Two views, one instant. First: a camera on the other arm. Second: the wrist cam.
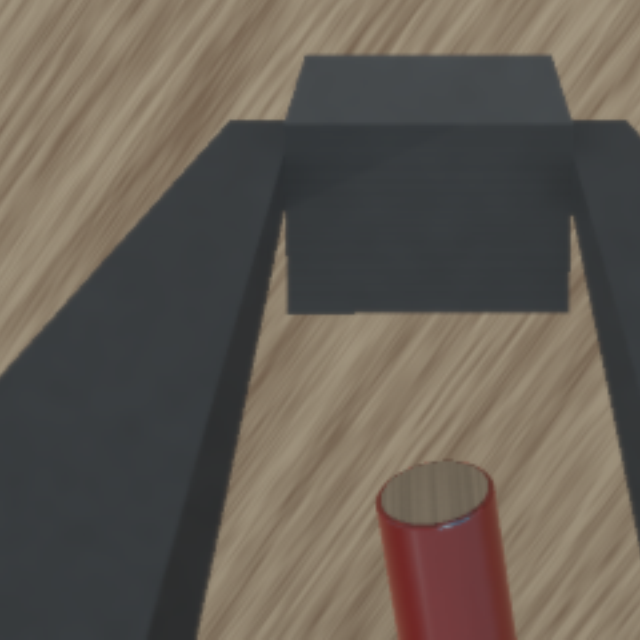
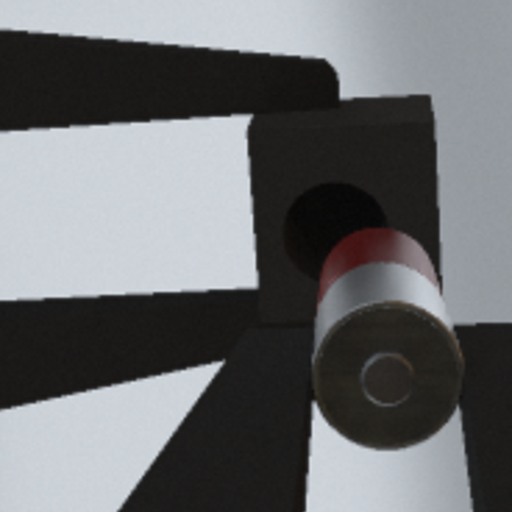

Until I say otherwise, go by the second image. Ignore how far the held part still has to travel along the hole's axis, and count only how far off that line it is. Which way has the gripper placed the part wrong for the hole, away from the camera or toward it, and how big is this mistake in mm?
Toward the camera, 2.6 mm.
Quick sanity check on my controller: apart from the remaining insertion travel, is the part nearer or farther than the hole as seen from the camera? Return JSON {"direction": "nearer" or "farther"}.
{"direction": "nearer"}
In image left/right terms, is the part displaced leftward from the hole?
No
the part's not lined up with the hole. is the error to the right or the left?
to the right
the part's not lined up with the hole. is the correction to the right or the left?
to the left
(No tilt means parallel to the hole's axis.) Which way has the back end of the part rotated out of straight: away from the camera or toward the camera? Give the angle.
Toward the camera, 8°
